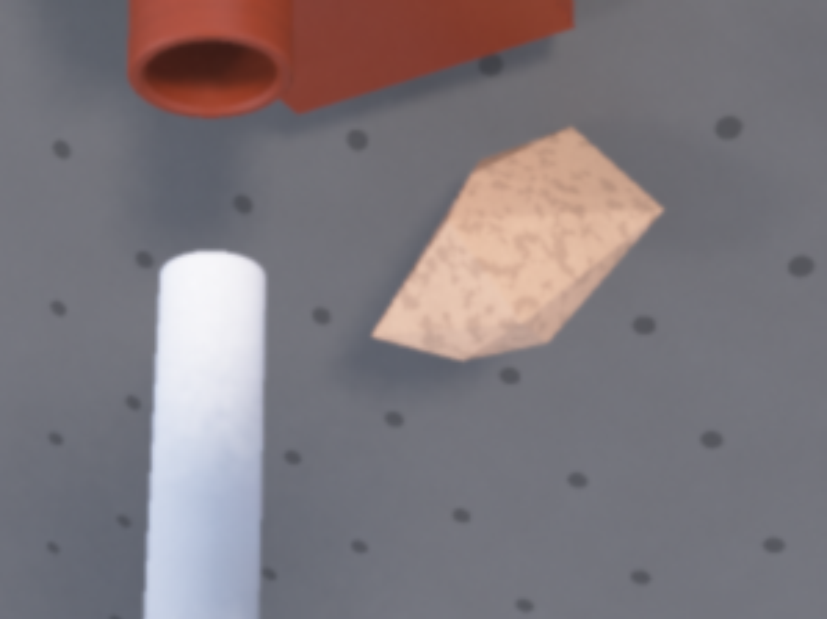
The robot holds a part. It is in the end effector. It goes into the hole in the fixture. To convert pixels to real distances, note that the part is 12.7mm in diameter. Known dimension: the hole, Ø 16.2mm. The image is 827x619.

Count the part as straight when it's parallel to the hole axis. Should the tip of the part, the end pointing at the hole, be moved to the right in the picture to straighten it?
No
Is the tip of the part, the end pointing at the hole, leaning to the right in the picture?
Yes
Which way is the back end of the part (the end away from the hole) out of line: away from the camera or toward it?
Toward it
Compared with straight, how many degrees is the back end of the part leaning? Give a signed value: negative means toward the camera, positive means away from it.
-7°
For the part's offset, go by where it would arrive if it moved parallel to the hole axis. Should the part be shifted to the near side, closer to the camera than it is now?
Yes
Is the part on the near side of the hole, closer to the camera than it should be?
No
